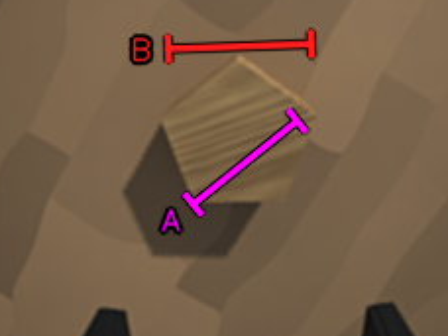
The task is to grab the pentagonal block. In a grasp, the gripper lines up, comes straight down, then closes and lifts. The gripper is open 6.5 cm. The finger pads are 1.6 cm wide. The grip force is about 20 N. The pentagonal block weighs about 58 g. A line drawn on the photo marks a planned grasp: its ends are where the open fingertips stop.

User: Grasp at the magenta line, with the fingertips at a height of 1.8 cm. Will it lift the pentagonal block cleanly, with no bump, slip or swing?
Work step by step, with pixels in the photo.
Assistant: Open fingertips: (193, 204) and (297, 120)
Way in: a finger hits the pentagonal block at (308, 135).
Answer: No.
